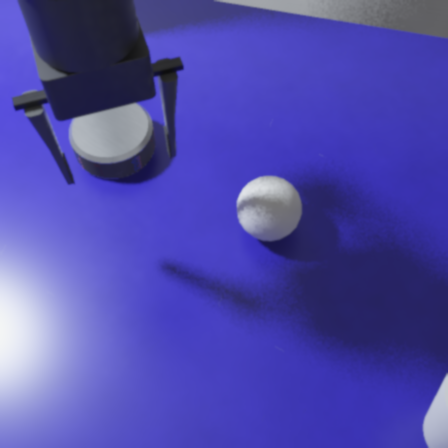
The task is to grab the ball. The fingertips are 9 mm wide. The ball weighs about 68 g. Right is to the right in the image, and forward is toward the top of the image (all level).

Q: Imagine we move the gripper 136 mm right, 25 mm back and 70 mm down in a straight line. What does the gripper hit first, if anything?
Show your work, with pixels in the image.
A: Path of the gripper's tip: (122, 167) to (281, 234)
Height above the table: 99 mm to 29 mm
After 90 mm, a finger hits the ball at (265, 192).
Answer: The ball
